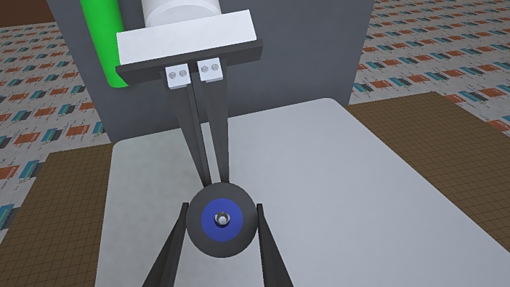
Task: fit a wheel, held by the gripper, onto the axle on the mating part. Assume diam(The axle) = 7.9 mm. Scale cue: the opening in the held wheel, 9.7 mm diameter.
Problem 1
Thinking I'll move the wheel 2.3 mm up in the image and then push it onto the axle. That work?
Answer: Not yet. That move goes the wrong way. Move the wheel 2.3 mm down in the image. Then guide it straight on.
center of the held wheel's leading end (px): [222, 216]
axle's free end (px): [222, 220]
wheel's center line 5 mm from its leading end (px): [222, 218]
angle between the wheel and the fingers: 32.4 deg
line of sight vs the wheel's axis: 10.1 deg
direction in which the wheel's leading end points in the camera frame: [-0.01, 0.15, 0.99]
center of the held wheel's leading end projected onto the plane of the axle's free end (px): [222, 216]
